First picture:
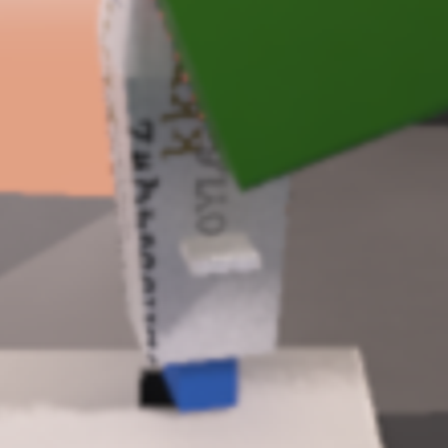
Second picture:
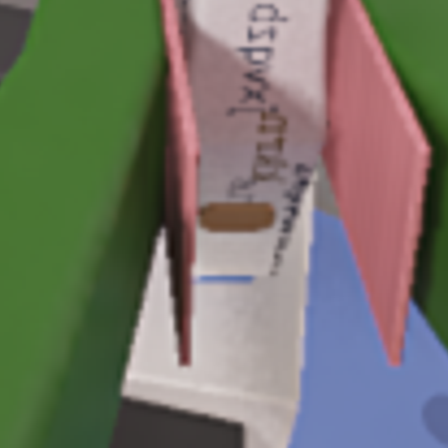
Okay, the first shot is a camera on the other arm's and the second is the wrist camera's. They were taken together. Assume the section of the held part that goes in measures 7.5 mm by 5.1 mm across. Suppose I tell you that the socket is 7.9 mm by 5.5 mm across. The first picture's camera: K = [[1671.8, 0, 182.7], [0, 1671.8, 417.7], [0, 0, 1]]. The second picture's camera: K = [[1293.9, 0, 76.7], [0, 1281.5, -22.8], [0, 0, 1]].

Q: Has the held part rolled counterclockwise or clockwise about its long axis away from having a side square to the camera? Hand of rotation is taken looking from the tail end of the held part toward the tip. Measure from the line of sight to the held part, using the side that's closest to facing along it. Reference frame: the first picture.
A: Counterclockwise
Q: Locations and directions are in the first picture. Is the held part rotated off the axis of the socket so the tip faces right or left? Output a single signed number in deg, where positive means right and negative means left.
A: +1
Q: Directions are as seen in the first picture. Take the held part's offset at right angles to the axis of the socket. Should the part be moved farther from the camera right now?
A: Yes
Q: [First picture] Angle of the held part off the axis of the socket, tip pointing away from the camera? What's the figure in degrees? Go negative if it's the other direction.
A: +1
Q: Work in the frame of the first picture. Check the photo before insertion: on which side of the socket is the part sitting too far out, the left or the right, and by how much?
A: The right, 3 mm
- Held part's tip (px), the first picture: (200, 391)
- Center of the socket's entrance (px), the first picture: (170, 387)
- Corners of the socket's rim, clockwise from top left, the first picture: (139, 368), (200, 367), (202, 408), (138, 409)
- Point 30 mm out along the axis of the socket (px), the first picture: (166, 49)
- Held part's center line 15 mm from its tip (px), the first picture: (197, 229)
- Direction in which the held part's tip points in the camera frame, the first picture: [0.02, 0.88, 0.48]
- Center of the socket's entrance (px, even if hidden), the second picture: (233, 247)
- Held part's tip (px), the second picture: (216, 262)
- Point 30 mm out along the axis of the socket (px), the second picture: (263, 76)
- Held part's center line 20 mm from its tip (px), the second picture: (231, 152)
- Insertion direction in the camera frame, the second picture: [-0.01, 0.69, 0.72]
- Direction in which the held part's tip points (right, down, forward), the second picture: [0.00, 0.70, 0.71]
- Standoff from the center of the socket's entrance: 0.1 cm
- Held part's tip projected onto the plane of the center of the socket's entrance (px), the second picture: (216, 265)
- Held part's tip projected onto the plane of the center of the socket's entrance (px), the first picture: (200, 396)
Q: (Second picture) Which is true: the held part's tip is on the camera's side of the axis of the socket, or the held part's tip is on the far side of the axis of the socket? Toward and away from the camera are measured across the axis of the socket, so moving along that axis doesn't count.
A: Camera's side
